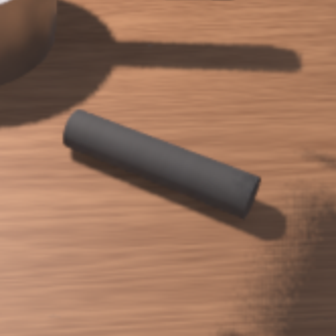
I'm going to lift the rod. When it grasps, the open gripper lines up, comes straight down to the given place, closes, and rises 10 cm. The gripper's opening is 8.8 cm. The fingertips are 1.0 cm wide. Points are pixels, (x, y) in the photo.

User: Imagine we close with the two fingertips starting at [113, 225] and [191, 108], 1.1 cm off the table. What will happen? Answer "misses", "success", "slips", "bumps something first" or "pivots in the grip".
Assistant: success
